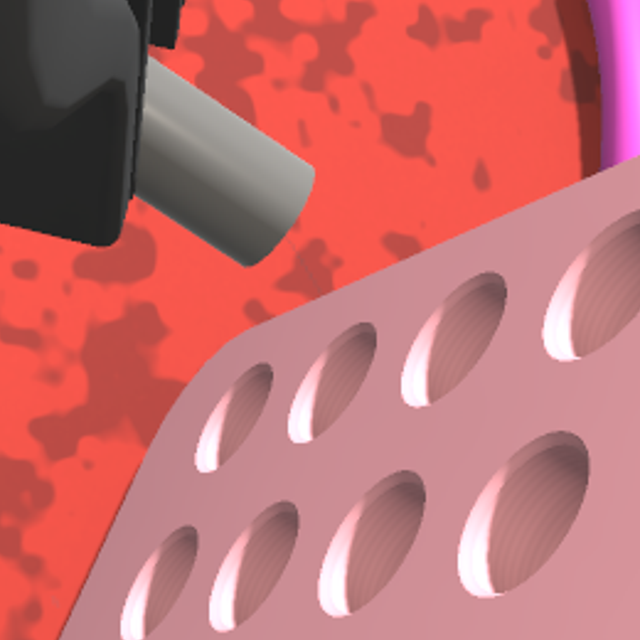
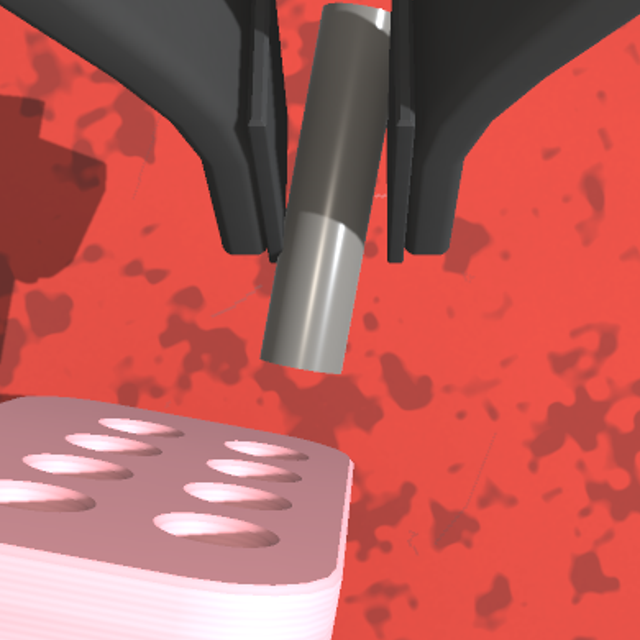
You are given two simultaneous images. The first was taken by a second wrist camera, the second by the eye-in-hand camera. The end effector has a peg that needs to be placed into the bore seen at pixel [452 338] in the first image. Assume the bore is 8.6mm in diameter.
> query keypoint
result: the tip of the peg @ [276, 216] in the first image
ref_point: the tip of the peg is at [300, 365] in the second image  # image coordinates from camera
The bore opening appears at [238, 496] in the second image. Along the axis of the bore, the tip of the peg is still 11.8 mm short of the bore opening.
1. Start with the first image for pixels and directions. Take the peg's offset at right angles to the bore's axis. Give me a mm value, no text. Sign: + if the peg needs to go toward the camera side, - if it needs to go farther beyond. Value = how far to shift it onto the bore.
5.8

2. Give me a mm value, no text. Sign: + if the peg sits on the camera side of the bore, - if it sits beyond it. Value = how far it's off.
-5.8
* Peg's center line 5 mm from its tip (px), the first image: [212, 173]
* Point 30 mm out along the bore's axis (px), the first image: [44, 66]
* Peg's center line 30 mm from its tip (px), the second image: [360, 37]
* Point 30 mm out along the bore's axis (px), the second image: [299, 155]
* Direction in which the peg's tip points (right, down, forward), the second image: [-0.18, 0.98, 0.05]
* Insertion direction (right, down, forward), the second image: [-0.18, 0.98, 0.05]
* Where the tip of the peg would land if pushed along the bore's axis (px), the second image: [277, 492]
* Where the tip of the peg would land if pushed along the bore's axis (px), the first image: [423, 314]
